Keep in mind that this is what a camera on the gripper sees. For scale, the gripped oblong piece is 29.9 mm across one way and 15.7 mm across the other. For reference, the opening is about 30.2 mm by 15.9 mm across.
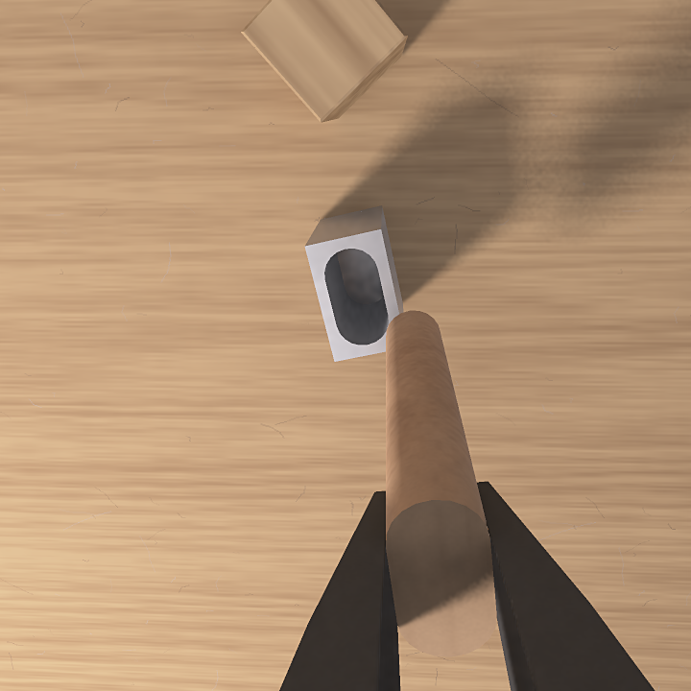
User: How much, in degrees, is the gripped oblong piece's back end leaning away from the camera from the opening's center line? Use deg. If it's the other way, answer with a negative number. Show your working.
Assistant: Tip at x=415, y=359
50 mm back along its center line: x=425, y=443
If it were straight, that would be at x=425, y=443
The difference has a component of 0.0 px closer to the camera
At about 4.06 px/mm, that's 0.0 / 4.06 = 0.0 mm
Its back end leans asin(0.0 / 50) = 0° that way
Answer: 0

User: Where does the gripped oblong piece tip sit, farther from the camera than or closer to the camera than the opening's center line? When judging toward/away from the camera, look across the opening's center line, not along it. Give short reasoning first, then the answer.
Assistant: Tip at x=415, y=359, opening at x=356, y=298
Gap along the axis ≈ 9.2 mm
Pushed straight in, it lands at x=414, y=348
Its miss has a component of 50.4 px farther from the camera
Scale that way ≈ 3.16 px/mm
Offset = 50.4 / 3.16 = 15.9 mm
Answer: Farther

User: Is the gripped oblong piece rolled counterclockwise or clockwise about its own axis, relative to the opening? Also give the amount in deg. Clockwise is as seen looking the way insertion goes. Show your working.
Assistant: Across its tip, its midline runs from x=389, y=362 to x=442, y=356
Matched to the opening, that would run from x=389, y=364 to x=442, y=354
So it's rolled about 5° clockwise
Answer: 5° clockwise

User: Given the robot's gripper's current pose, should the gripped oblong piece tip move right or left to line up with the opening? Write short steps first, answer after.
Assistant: Tip at x=415, y=359, opening at x=356, y=298
Gap along the axis ≈ 9.2 mm
Pushed straight in, it lands at x=414, y=348
Its miss has a component of 57.7 px right
Scale that way ≈ 3.33 px/mm
Offset = 57.7 / 3.33 = 17.3 mm
Answer: Left
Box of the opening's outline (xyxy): [324, 248, 388, 345]
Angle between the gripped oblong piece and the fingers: 0°
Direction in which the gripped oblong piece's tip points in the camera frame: [0.06, -0.35, 0.94]
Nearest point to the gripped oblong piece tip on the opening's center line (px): x=355, y=307
